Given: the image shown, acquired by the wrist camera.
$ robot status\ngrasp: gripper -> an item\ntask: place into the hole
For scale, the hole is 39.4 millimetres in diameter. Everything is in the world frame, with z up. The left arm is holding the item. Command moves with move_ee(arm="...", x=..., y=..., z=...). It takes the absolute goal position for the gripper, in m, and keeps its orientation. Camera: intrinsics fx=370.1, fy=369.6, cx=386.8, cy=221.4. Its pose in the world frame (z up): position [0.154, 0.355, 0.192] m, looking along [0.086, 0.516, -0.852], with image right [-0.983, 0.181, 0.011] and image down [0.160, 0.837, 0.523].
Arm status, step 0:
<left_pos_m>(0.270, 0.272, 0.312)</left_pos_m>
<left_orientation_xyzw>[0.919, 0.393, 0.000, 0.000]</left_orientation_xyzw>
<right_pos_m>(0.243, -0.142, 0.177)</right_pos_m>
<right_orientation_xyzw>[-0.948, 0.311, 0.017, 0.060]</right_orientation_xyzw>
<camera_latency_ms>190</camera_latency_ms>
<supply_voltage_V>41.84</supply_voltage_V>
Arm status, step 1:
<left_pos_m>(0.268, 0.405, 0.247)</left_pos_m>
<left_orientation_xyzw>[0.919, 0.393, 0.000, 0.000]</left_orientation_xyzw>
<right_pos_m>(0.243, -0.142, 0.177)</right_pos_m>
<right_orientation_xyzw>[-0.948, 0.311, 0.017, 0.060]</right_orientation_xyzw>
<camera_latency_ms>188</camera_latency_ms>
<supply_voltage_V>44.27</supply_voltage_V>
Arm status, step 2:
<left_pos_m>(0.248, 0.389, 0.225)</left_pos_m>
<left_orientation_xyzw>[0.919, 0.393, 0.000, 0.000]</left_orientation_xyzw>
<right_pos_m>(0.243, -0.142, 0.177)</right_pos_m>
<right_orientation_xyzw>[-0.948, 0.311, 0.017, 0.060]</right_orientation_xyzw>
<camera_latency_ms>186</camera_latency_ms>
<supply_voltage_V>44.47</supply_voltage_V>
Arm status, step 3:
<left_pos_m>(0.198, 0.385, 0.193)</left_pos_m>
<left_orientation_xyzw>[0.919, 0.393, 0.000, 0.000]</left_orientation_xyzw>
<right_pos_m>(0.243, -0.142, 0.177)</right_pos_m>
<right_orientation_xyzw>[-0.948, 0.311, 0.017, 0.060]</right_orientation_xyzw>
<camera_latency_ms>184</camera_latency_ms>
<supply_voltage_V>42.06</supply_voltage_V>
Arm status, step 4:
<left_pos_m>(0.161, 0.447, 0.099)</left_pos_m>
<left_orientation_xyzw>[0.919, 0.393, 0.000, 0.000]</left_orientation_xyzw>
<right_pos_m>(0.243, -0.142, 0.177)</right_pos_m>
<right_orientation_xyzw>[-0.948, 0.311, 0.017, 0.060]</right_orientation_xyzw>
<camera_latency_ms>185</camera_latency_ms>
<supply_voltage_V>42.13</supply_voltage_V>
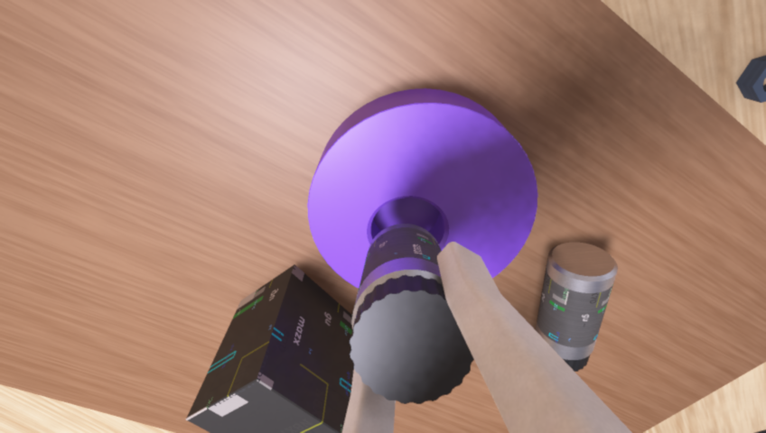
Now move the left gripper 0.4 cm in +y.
move_ee(arm="left", x=0.161, y=0.451, z=0.099)

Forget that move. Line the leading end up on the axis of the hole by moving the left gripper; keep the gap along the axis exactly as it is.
move_ee(arm="left", x=0.157, y=0.443, z=0.099)
